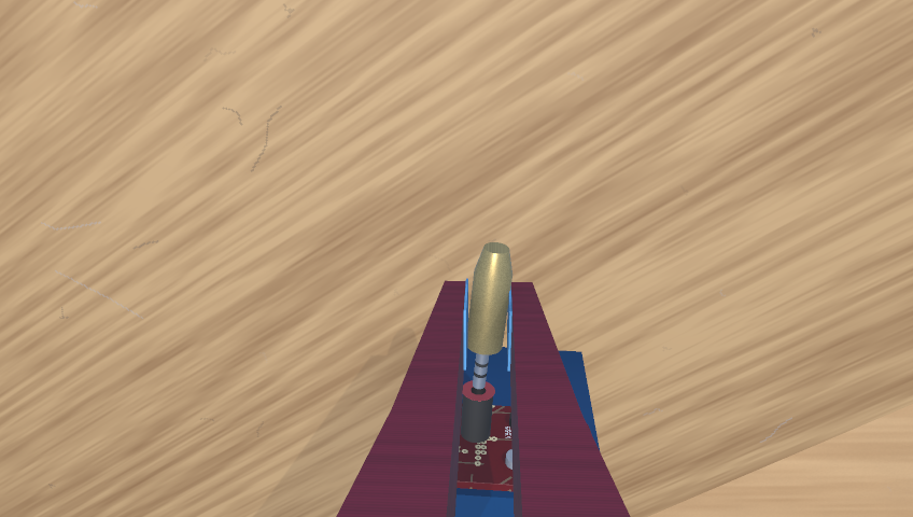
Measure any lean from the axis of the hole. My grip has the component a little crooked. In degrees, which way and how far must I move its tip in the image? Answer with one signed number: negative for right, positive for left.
-3°
